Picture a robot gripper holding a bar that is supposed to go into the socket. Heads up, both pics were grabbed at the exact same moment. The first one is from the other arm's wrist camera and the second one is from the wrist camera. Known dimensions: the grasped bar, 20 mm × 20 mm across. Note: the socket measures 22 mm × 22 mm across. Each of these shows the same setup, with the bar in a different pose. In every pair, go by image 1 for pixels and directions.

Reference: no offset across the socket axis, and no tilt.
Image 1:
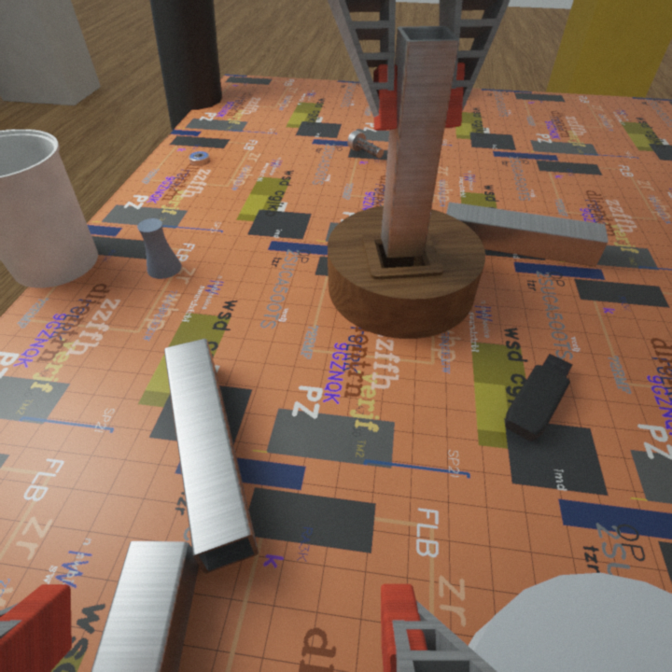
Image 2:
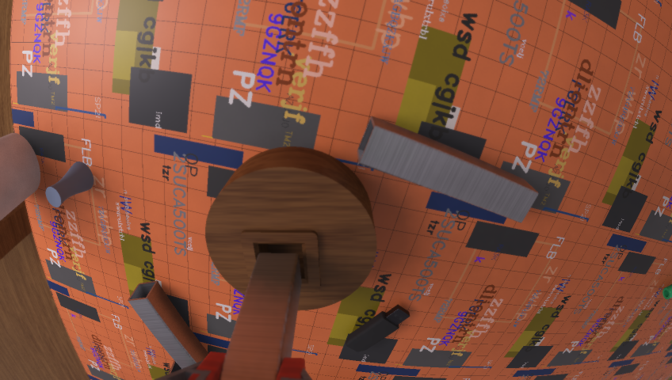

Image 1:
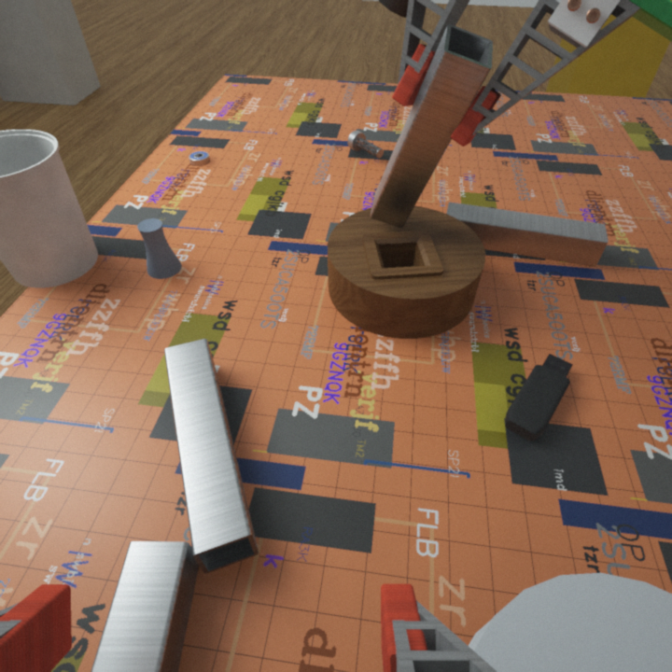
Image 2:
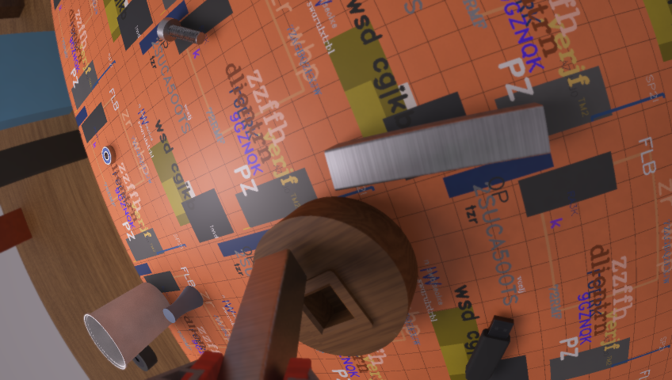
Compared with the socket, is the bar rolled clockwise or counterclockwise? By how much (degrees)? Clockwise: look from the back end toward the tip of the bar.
clockwise, 14.7°

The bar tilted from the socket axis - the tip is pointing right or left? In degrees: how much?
left, 15.7°

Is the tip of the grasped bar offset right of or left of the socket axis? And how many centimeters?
left, 0.93 cm
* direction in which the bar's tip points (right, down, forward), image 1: [-0.24, 0.43, 0.87]

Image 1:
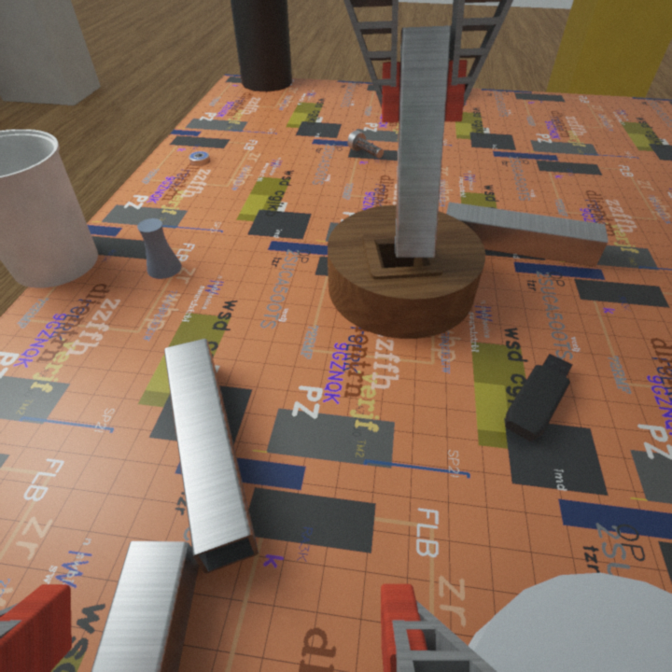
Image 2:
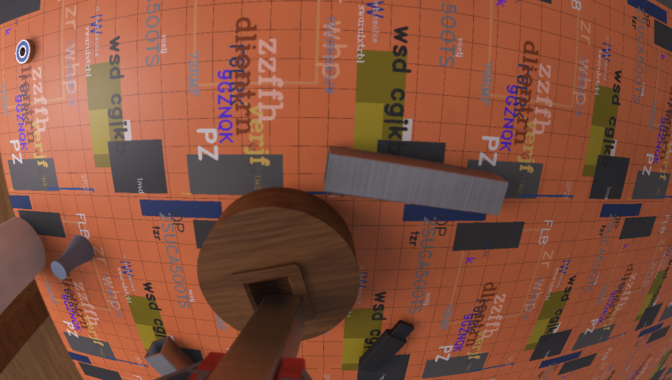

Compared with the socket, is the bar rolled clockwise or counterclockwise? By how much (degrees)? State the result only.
clockwise, 10.7°

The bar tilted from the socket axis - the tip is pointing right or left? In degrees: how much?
right, 5.0°

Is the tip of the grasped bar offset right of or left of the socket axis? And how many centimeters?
right, 0.68 cm
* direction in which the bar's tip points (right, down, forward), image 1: [0.03, 0.88, 0.47]
